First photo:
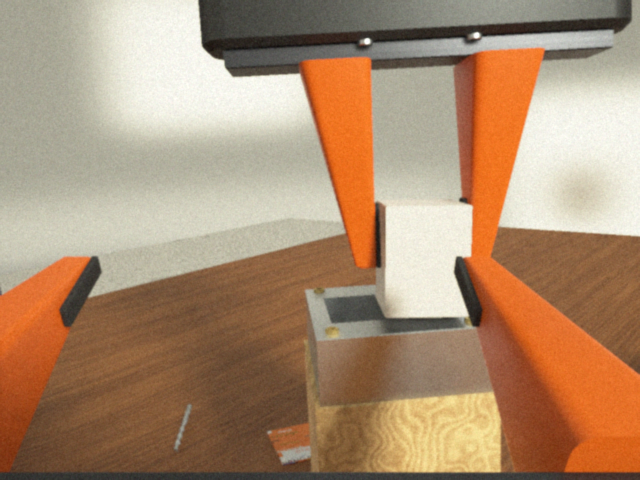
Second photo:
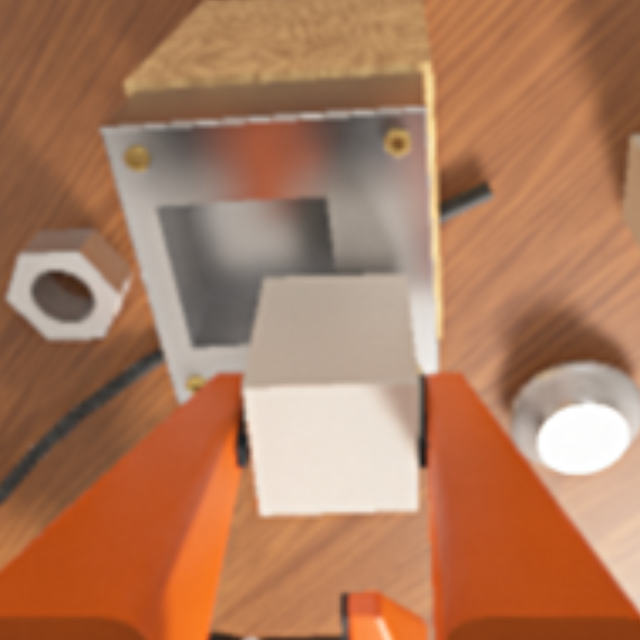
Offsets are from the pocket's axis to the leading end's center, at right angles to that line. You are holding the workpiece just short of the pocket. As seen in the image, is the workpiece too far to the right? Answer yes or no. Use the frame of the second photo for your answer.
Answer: Yes
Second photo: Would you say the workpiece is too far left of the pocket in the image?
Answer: No
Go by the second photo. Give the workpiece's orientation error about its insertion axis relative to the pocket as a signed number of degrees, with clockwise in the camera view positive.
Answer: 4°
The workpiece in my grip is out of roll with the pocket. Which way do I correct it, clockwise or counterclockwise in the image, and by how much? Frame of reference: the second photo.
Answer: Counterclockwise, by 4°.
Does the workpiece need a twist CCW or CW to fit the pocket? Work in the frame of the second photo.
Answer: It needs a 4° twist CCW.
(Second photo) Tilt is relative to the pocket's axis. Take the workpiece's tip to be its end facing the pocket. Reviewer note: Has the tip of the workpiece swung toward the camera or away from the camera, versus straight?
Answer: The tip has swung 2° away from the camera.
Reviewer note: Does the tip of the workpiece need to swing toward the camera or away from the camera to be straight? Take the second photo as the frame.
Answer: The tip needs to swing 2° toward the camera.
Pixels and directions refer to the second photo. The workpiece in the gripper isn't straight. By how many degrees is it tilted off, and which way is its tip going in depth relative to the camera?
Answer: 2°, tip away from the camera
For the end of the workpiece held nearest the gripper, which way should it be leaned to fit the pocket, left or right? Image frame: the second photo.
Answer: left
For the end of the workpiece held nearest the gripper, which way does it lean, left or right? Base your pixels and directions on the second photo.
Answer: right
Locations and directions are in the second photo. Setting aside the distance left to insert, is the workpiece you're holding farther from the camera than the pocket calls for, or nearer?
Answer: Farther
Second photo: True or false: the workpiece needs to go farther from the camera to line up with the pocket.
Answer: False
